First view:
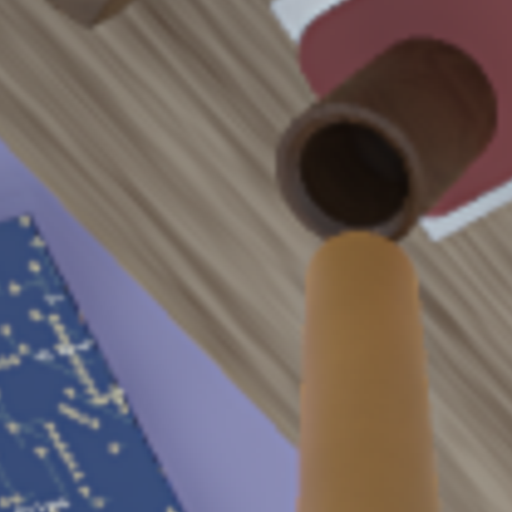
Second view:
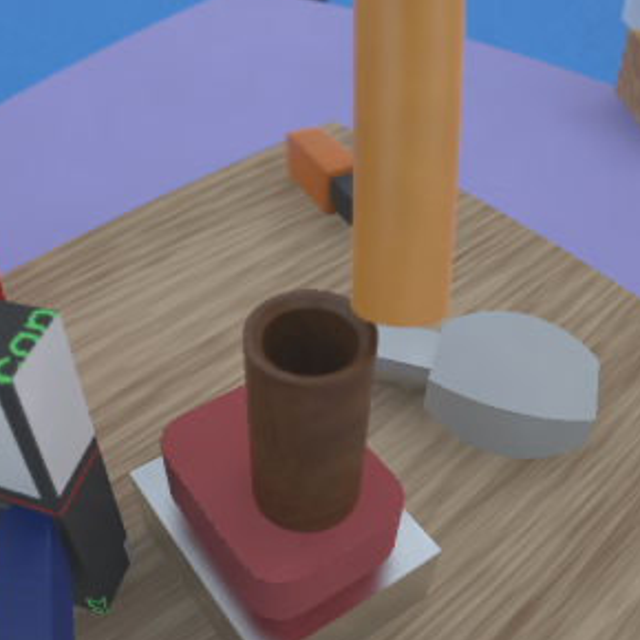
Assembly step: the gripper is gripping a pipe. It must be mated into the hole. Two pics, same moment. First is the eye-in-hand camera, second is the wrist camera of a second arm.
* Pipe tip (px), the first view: (362, 282)
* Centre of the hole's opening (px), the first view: (350, 178)
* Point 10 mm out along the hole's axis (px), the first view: (327, 200)
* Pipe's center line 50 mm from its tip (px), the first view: (366, 429)
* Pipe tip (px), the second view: (400, 306)
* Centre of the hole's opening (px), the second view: (310, 333)
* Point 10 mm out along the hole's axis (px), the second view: (311, 282)
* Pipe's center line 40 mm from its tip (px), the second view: (408, 33)
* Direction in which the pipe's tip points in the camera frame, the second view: [0.03, 0.86, 0.51]
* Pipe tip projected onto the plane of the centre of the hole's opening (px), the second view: (397, 324)
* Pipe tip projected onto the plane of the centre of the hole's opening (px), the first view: (370, 273)

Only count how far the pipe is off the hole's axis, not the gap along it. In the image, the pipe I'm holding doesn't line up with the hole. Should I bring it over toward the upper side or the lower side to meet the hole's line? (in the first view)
upper

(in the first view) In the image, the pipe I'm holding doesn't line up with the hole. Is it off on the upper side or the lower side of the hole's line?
lower

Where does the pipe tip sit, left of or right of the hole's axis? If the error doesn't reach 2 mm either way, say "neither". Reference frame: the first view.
neither

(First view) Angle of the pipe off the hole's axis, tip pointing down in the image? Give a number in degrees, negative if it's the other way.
-1

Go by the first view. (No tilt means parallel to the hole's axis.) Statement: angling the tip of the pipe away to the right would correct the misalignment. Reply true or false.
true

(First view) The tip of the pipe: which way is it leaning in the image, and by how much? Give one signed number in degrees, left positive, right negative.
18°

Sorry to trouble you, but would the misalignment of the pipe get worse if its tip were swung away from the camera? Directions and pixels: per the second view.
No

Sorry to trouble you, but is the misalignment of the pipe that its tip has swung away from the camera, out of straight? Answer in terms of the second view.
No
